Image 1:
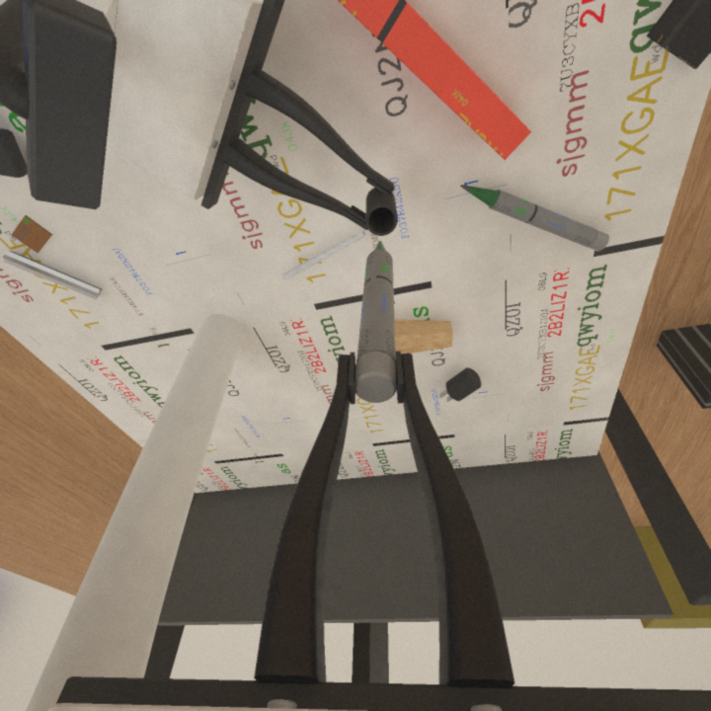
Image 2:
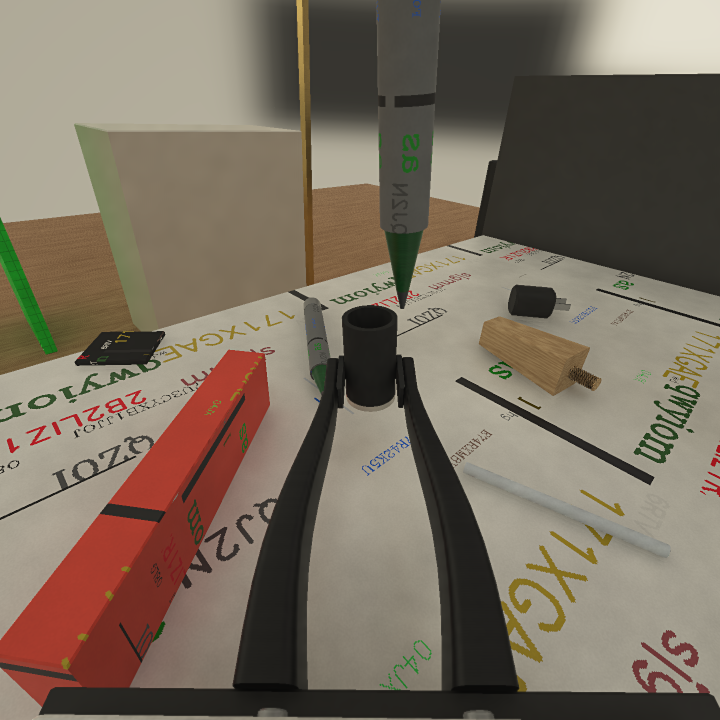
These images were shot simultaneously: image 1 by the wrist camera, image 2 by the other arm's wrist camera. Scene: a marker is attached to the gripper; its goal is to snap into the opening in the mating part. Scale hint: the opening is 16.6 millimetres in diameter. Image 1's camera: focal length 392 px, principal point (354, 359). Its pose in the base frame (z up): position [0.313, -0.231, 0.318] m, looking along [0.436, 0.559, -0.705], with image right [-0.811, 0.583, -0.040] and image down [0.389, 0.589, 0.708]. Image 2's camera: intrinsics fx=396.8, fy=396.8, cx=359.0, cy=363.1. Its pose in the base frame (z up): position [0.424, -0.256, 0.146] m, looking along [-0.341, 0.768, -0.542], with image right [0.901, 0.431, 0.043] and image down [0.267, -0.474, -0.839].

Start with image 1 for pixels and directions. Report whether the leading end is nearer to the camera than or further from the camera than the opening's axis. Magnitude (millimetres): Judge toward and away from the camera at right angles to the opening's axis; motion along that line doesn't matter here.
13.9 mm further
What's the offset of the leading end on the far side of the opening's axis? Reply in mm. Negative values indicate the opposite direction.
+13.9
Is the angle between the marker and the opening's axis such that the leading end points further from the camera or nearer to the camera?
further
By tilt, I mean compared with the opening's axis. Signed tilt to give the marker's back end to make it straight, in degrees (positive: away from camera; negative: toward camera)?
+3°
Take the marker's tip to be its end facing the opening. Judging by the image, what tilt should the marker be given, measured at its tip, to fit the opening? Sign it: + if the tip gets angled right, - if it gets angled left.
-2°
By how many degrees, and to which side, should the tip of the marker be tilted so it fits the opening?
2° to the left
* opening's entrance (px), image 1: (381, 220)
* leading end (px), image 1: (380, 241)
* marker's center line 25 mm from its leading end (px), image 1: (379, 257)
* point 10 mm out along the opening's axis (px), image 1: (382, 226)
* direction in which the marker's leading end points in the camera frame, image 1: [0.06, -0.62, 0.78]
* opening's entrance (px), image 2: (369, 317)
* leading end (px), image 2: (402, 308)
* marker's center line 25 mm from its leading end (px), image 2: (403, 243)
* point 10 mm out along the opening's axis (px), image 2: (369, 291)
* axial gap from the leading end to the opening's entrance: 0.2 mm
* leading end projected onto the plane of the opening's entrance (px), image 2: (402, 308)
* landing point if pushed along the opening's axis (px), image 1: (380, 241)
